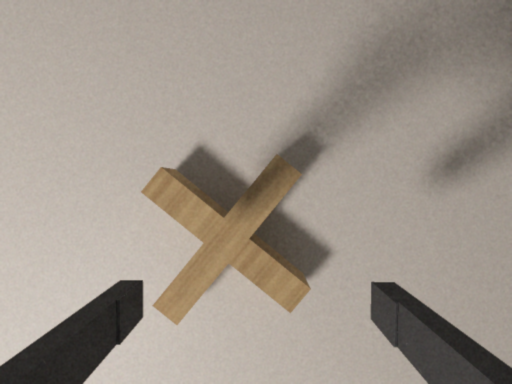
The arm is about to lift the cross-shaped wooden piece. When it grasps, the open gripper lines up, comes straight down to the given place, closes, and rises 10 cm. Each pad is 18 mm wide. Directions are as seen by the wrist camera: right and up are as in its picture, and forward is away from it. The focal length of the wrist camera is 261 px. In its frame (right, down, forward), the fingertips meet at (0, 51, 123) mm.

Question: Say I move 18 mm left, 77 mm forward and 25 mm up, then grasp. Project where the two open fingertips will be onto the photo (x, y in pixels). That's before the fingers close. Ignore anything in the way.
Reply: (162, 225) and (302, 226)

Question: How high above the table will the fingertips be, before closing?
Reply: 18 mm

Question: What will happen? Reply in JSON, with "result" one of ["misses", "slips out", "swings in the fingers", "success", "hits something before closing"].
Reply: {"result": "success"}

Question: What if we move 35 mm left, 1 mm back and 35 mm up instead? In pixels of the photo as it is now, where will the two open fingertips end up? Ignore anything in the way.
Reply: (68, 224) and (296, 225)
